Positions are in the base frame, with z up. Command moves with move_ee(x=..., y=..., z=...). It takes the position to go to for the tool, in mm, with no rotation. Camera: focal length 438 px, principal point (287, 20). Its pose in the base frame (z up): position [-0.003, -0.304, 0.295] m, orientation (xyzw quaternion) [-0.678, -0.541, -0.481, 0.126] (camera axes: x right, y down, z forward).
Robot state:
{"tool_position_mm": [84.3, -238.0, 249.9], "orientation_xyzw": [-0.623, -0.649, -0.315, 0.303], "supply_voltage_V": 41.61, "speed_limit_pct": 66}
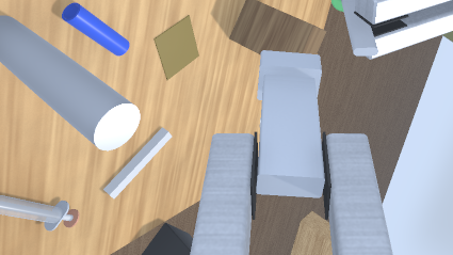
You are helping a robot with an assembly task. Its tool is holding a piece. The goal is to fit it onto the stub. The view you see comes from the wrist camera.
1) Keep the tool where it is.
move_ee(x=84.3, y=-238.0, z=249.9)
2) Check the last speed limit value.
66%
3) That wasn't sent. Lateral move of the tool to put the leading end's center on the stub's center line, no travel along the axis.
move_ee(x=79.1, y=-222.2, z=270.1)
